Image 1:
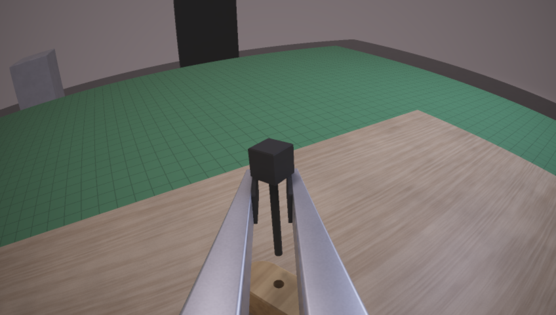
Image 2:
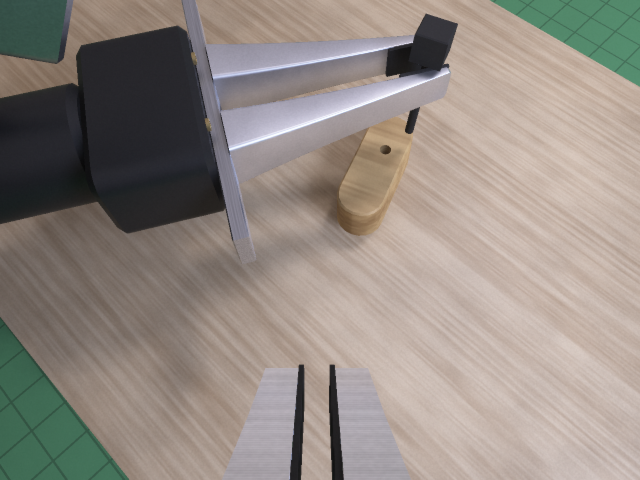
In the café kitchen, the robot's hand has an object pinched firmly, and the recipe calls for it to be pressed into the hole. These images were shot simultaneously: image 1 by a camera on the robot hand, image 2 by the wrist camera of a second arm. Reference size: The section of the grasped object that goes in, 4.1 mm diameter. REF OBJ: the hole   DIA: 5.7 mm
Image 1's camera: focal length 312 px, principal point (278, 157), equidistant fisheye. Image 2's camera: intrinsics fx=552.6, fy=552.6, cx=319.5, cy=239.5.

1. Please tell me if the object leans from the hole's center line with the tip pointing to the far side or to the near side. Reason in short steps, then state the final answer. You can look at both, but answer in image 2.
Tip at (408, 131)
50 mm back along its center line: (431, 48)
If it were straight, that would be at (423, 53)
The difference has a component of 6.1 px to the far side
At about 1.83 px/mm, that's 6.1 / 1.83 = 3.3 mm
Its top leans asin(3.3 / 50) = 4° that way, so its tip points to the near side
=> near side
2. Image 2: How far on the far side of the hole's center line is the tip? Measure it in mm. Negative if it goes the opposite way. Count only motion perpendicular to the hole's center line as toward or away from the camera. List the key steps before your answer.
Image 2: tip at (408, 131), hole at (385, 149)
Image 1: tip at (278, 254), hole at (278, 284)
Let g be the gap along the axis, d the offset away from image 2's camera, and s the offset to the right in image 2
s ≈ 10.0 mm
In image 2 it looks 10.0 mm out along the axis: 0.59 g + 0.81 d - 0.02 s = 10.0
In image 1 it looks 0.4 mm across the axis (right is positive): -0.9 d + 0.43 s = 0.4
Solving: g = 11.3 mm, d = 4.3 mm
=> 4.3
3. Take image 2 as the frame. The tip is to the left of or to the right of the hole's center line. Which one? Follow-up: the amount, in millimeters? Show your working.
Tip at (408, 131), hole at (385, 149)
Gap along the axis ≈ 11.4 mm
Pushed straight in, it lands at (406, 145)
Its miss has a component of 20.0 px right
Scale that way ≈ 2.01 px/mm
Offset = 20.0 / 2.01 = 10.0 mm
=> right, 10.0 mm
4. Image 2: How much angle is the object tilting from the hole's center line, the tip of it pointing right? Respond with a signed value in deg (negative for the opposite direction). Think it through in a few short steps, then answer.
Tip at (408, 131)
50 mm back along its center line: (431, 48)
If it were straight, that would be at (423, 53)
The difference has a component of 7.3 px right
At about 2.5 px/mm, that's 7.3 / 2.5 = 2.9 mm
Its top leans asin(2.9 / 50) = 3° that way, so its tip points left
=> -3
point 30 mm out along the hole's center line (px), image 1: (277, 244)
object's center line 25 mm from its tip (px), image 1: (275, 215)
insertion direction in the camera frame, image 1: [0.02, 0.87, 0.50]
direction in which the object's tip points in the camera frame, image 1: [0.06, 0.90, 0.43]
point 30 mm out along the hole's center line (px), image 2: (390, 110)
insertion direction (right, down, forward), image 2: [0.03, 0.45, 0.89]
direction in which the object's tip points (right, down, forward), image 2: [-0.04, 0.50, 0.87]
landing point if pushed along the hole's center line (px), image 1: (279, 268)
